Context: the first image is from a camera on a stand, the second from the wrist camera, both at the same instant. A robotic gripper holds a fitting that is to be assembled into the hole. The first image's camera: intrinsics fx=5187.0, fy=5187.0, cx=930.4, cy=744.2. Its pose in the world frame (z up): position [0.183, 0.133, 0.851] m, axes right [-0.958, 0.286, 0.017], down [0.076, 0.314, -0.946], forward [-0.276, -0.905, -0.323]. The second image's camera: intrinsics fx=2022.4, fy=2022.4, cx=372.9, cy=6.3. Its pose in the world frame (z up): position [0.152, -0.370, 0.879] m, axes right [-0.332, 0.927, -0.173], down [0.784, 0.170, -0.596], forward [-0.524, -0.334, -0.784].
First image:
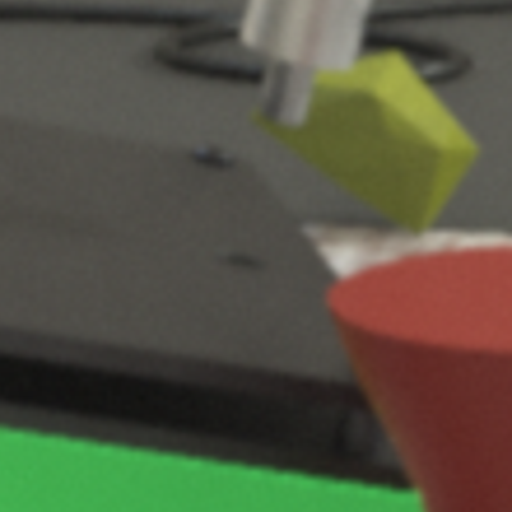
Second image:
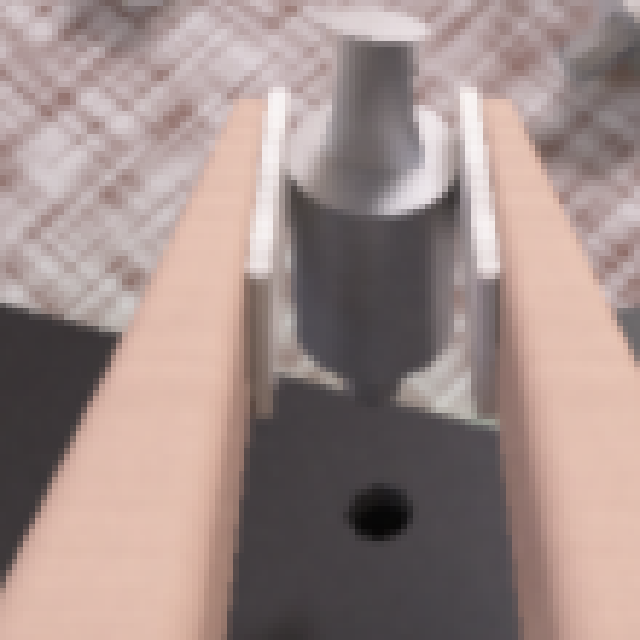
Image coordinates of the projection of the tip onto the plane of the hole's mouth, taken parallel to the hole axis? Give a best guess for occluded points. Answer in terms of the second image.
(391, 505)
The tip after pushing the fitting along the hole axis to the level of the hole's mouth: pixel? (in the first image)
(249, 263)
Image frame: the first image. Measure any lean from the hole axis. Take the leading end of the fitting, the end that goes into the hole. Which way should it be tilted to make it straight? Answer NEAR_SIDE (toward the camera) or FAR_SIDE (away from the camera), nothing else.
NEAR_SIDE
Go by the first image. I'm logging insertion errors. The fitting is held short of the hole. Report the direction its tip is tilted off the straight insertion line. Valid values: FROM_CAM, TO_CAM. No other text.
FROM_CAM
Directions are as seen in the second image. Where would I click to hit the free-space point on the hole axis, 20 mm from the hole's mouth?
(356, 363)
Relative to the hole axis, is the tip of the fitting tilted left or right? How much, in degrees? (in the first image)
2.8 deg left
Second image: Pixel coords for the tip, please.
(373, 384)
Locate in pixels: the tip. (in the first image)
(279, 117)
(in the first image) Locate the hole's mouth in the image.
(239, 260)
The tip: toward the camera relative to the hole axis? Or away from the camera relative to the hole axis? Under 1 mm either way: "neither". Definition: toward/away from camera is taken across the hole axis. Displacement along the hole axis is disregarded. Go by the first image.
neither
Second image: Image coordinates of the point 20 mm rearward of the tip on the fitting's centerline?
(373, 214)
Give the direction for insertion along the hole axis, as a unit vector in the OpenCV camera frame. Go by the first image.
[-0.23, 0.94, 0.25]
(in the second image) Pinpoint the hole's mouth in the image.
(379, 512)
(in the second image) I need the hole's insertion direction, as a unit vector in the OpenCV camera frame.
[0.09, 0.76, 0.65]
